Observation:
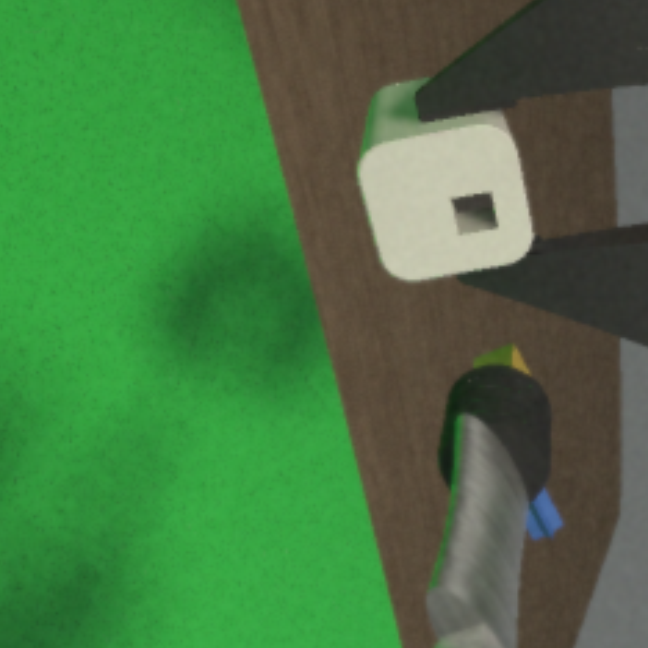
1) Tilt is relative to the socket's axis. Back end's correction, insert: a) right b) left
a
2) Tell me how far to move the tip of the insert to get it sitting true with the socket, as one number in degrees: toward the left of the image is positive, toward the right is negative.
7°
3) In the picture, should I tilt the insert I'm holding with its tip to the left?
Yes
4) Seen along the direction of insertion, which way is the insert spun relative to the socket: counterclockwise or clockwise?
It's spun counterclockwise.
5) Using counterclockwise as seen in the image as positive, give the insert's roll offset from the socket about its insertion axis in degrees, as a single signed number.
16
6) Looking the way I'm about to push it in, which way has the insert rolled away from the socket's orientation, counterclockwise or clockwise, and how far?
Counterclockwise, 16°.
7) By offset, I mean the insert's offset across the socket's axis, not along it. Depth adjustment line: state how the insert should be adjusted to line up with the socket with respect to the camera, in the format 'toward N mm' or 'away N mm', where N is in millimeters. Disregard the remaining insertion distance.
toward 11.9 mm
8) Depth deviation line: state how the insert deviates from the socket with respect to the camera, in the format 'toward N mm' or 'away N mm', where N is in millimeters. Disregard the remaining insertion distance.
away 11.9 mm
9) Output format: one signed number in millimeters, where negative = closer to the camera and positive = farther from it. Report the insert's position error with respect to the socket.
11.9
